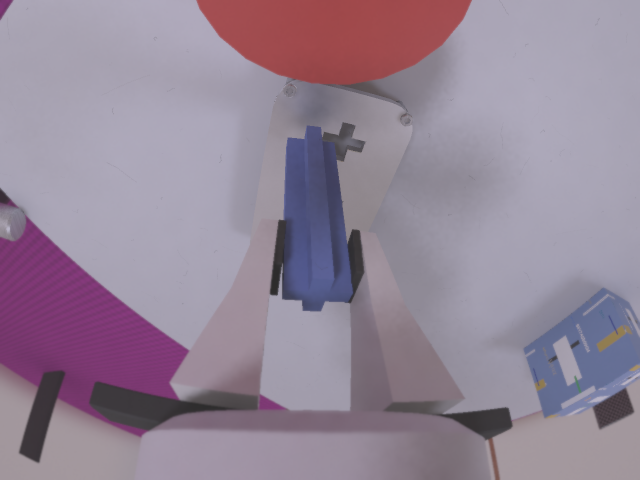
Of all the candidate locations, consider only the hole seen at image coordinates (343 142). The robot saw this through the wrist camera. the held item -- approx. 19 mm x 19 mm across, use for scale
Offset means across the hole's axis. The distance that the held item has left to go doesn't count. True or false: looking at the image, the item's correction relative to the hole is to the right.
True
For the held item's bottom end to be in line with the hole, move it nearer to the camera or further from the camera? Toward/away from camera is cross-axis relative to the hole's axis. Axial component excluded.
Further
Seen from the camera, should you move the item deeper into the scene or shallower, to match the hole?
Deeper
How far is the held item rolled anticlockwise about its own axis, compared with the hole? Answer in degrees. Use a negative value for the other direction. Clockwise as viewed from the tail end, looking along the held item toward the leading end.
4
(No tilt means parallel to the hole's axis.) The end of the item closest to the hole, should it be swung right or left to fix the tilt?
It should be swung right.
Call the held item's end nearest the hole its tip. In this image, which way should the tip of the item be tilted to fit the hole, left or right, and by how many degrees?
Right, 2 degrees
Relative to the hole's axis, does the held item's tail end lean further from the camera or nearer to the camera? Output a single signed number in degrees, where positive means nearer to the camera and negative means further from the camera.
-9
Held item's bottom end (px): (310, 145)
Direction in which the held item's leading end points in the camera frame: [-0.05, -0.79, 0.61]
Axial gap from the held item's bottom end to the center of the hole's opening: 1.44 cm
